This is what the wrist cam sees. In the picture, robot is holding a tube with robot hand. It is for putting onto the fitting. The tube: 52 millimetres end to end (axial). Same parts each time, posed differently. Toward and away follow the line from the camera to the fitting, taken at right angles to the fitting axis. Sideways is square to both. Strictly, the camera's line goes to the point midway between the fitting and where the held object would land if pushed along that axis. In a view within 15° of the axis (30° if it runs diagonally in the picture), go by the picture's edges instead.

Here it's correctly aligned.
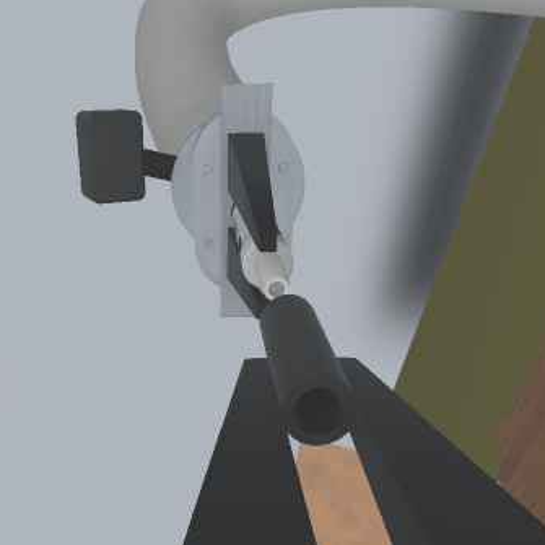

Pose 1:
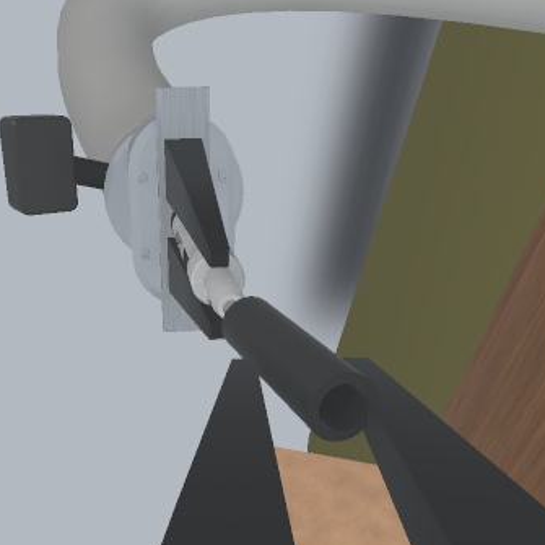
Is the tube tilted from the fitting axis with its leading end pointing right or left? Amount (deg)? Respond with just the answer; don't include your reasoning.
9° left
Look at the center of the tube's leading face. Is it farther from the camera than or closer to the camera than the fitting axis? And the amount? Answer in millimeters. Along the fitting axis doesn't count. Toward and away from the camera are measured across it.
1.2 mm farther
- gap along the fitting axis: 12.8 mm
